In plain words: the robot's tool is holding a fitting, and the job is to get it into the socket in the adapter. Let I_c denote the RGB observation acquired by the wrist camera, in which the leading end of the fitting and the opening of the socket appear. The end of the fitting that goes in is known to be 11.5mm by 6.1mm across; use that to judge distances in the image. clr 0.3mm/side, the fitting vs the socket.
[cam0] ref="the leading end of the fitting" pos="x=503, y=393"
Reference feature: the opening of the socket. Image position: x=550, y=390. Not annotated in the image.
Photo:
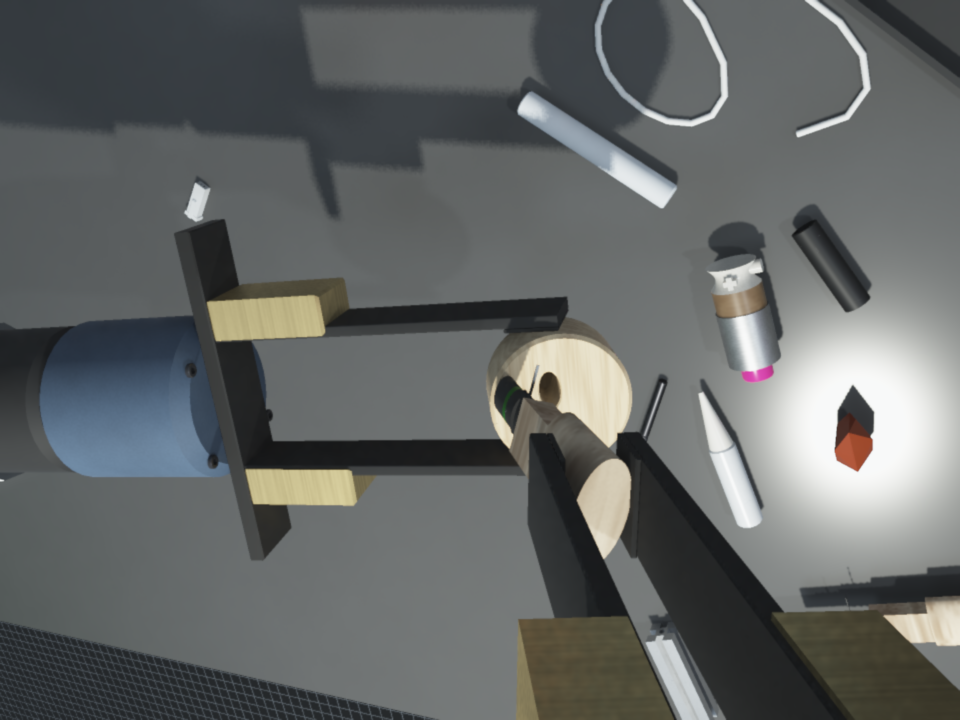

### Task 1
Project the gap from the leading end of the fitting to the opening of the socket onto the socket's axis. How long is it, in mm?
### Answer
2.2 mm
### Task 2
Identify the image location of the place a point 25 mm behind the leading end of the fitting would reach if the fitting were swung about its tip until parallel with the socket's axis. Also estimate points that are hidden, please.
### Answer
x=511, y=424
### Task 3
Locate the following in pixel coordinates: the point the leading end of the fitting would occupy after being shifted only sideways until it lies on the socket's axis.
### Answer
x=550, y=392
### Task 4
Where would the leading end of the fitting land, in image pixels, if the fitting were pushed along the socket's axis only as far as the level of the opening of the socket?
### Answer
x=503, y=390
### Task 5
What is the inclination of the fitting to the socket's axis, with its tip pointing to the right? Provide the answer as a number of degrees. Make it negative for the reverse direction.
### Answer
-9.0
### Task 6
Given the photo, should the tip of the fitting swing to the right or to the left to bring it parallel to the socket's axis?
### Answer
right
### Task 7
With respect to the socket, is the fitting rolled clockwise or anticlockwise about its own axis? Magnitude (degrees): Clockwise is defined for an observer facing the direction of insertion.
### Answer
clockwise, 22.0°
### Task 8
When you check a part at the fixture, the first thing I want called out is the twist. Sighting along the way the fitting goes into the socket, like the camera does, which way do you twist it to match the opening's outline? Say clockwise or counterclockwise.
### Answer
counterclockwise
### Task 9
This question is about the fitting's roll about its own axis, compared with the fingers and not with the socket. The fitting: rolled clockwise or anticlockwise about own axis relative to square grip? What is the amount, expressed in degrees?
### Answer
clockwise, 14.0°
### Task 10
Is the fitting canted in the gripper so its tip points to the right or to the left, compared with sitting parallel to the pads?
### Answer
left
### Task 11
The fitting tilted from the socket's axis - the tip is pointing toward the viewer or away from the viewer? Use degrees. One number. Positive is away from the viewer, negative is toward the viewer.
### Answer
1.1
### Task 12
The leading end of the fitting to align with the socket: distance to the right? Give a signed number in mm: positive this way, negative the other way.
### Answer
13.7
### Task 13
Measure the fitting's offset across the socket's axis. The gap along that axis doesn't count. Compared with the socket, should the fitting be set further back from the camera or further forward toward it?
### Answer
Further back
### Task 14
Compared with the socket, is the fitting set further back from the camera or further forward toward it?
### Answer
Further forward
